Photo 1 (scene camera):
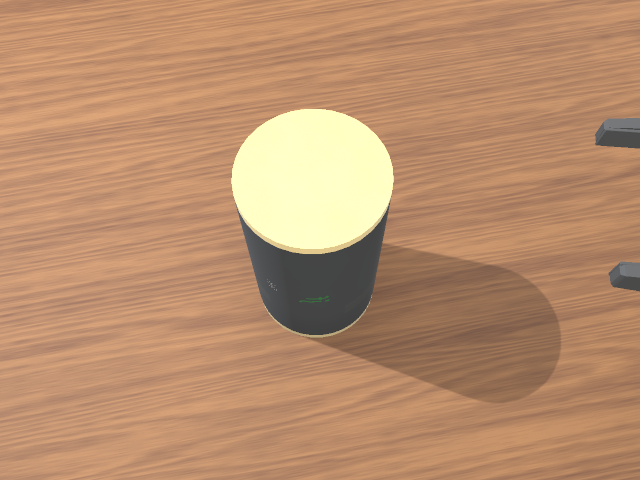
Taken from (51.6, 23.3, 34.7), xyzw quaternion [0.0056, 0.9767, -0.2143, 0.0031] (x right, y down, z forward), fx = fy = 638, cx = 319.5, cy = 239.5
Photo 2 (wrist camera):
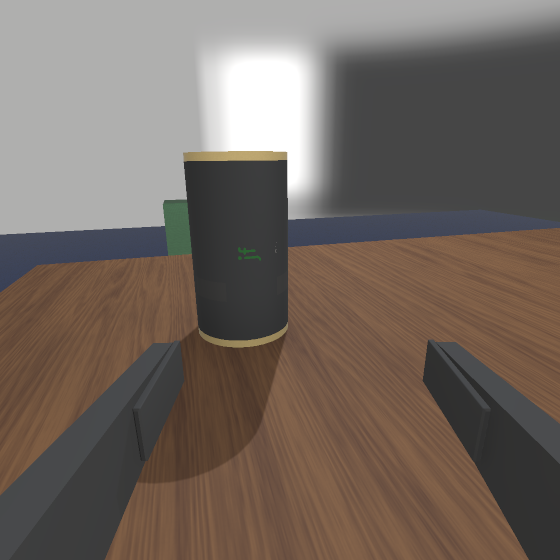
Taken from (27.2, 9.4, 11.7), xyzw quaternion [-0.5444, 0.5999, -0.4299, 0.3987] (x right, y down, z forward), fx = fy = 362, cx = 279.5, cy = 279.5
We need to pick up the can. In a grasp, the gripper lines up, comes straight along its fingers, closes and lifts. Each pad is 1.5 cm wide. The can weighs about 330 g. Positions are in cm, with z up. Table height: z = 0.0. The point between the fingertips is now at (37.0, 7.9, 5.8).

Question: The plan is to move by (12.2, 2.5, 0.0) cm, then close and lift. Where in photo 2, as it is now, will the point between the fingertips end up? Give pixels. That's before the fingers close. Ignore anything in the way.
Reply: (233, 260)

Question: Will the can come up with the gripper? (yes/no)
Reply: no

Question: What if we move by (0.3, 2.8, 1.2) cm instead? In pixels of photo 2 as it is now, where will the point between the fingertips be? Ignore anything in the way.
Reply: (211, 326)

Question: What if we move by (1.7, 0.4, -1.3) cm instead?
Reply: (285, 368)

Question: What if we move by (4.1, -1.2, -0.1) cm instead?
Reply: (317, 310)
